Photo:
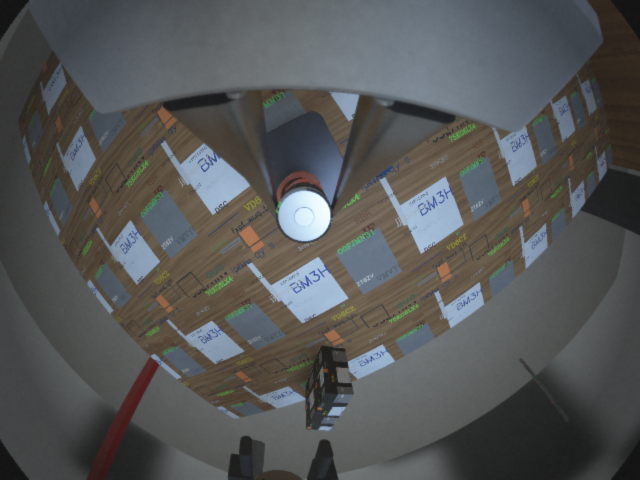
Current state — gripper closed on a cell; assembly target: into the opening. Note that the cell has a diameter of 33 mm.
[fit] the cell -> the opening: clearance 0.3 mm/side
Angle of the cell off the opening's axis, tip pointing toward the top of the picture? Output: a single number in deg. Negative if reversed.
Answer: 0
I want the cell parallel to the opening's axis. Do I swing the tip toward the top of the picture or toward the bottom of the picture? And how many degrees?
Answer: 0°
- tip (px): [304, 198]
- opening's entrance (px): [300, 197]
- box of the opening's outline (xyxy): [280, 177, 319, 216]
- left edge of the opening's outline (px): [280, 197]
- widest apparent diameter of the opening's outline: 39 px
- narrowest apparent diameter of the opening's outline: 39 px
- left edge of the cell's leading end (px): [284, 198]
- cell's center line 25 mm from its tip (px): [304, 204]
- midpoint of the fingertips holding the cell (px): [304, 214]
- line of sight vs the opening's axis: 9°
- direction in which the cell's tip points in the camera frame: [-0.06, -0.34, 0.94]
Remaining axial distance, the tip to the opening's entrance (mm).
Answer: Unclear from nearly end-on: probably 2 to 23 mm. A look from the side would help.
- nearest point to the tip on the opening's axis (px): [300, 198]
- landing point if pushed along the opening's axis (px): [304, 197]
